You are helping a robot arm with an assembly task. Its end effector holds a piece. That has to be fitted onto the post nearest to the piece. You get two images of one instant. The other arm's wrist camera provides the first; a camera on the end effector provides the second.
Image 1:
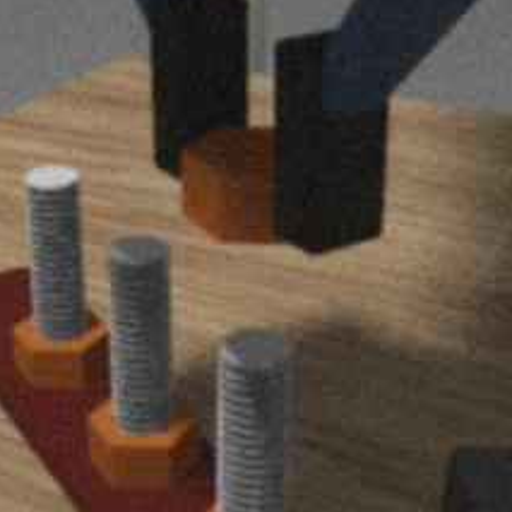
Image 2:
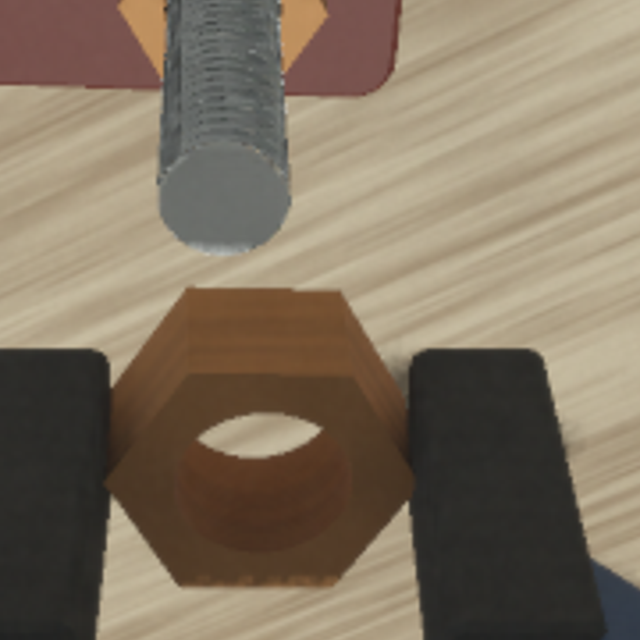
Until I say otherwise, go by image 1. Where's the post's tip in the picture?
(255, 345)
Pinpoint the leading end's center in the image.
(257, 215)
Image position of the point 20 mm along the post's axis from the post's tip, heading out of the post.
(257, 229)
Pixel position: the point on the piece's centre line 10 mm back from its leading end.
(259, 152)
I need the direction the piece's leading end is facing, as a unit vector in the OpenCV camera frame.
[0.01, 0.90, 0.44]
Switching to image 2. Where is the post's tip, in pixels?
(223, 202)
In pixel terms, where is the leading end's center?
(256, 391)
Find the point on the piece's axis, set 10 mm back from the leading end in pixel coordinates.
(262, 482)
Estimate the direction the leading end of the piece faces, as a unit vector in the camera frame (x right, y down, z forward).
[-0.05, -0.45, 0.89]
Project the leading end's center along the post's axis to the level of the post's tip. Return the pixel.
(251, 219)
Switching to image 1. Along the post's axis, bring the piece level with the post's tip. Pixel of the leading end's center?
(255, 354)
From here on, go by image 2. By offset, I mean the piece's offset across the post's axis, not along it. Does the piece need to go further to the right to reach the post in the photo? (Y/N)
N
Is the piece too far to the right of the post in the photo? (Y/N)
Y
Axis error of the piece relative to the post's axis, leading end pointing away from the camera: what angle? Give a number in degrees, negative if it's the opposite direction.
0
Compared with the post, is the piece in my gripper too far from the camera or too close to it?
It's too far from the camera.
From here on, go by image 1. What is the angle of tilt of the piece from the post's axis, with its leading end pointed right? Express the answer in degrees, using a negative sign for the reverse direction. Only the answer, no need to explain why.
-1
